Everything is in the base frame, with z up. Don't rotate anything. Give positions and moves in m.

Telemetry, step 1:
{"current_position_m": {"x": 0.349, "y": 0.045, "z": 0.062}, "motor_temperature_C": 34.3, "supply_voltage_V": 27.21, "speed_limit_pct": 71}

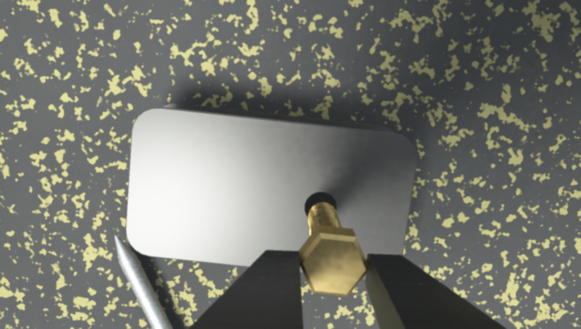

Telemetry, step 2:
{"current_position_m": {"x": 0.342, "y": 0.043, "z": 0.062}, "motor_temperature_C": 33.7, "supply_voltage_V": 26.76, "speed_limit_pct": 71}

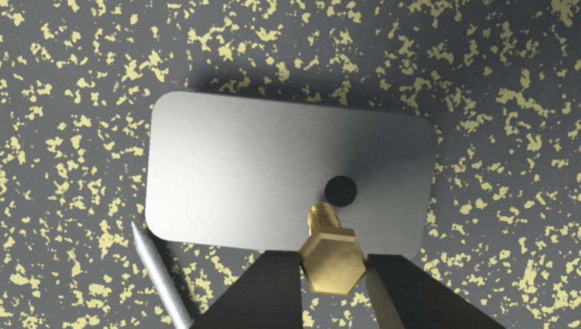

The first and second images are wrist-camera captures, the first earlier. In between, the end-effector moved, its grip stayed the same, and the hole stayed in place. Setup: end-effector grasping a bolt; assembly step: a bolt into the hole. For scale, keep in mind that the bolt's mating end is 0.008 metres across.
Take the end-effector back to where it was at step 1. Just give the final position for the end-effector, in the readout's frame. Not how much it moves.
{"x": 0.349, "y": 0.045, "z": 0.062}
